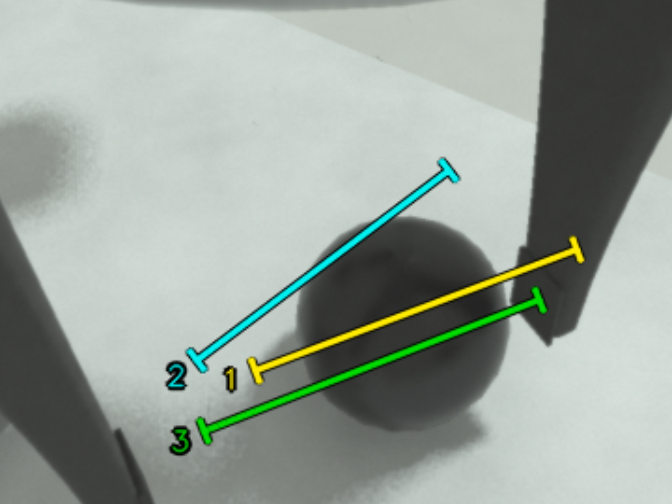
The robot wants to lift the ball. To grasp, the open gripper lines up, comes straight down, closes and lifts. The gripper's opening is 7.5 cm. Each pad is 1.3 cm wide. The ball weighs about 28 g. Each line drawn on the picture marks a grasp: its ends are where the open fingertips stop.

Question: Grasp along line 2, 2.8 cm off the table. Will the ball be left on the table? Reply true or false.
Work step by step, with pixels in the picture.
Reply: Open fingertips: (196, 360) and (448, 170)
Way in: clear.
The fingers overlap it by 1.2 cm from their tips.
They meet a corner or a slope.
That's too steep for friction to hold.
Answer: true
